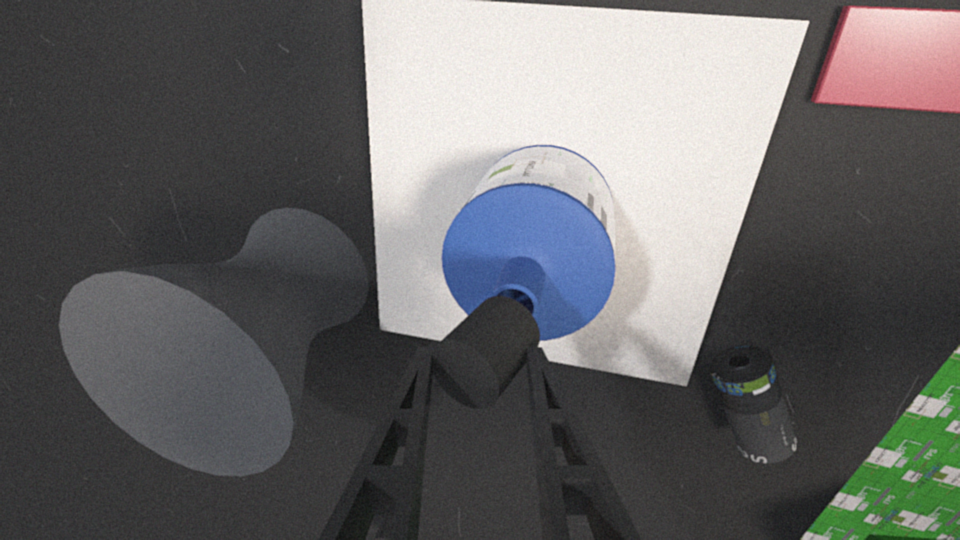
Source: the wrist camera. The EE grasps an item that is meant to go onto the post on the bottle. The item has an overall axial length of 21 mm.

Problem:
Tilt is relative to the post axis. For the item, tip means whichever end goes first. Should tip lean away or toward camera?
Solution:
away
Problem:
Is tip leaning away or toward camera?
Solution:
toward
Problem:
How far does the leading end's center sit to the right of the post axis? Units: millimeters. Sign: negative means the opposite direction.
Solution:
0.2
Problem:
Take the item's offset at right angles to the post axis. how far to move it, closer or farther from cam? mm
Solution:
closer, 0.7 mm
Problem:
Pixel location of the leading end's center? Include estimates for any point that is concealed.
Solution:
(508, 326)
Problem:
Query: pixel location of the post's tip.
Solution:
(513, 306)
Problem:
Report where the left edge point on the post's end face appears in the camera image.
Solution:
(490, 298)
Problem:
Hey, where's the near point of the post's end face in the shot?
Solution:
(520, 285)
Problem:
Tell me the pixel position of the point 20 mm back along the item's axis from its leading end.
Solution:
(465, 372)
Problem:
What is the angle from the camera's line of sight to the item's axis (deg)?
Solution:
44 deg
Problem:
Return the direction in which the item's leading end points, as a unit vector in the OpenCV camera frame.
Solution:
[0.52, -0.43, 0.74]
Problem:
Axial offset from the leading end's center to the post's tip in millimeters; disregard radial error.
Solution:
8.7 mm
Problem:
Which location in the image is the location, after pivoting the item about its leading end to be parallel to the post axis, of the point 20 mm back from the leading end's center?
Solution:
(492, 378)
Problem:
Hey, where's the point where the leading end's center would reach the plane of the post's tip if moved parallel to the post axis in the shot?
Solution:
(513, 308)
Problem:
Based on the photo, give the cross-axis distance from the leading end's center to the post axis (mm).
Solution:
0.7 mm
